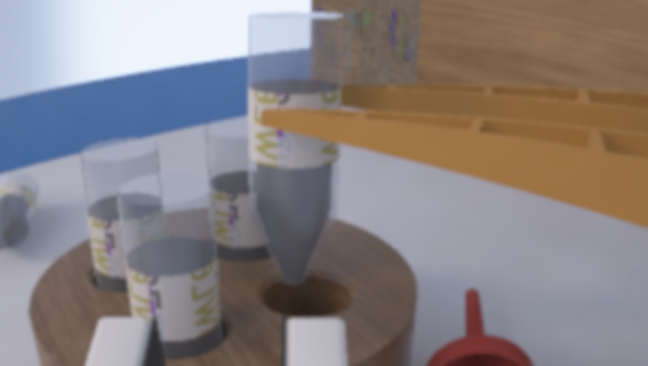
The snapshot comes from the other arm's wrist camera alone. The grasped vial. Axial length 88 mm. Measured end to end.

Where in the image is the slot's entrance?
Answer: x=307, y=292

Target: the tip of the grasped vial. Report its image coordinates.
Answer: x=293, y=280

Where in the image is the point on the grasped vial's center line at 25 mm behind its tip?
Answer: x=293, y=211

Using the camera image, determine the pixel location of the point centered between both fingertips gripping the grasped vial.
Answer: x=283, y=104

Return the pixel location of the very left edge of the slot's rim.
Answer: x=262, y=292

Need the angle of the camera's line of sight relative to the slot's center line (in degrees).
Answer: 61.2°

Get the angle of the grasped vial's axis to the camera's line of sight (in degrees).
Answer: 63.5°

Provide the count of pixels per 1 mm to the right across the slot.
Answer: 2.8

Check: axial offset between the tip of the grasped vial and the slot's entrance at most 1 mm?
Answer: no

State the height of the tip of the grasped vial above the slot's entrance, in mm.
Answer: 8 mm

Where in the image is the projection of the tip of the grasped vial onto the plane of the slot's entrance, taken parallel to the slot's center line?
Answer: x=293, y=301

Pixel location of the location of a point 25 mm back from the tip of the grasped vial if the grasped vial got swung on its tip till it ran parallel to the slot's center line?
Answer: x=293, y=212

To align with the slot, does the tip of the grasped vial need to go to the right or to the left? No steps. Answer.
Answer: right

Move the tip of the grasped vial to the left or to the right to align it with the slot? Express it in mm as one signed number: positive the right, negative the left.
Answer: 5

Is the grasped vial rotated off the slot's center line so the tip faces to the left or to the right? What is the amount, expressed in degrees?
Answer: left, 0.6°

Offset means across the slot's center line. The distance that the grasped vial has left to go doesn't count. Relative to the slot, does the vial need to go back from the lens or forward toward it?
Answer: Back from the lens, 6 mm.

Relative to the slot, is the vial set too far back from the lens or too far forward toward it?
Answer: Too far forward toward the lens, 6 mm.
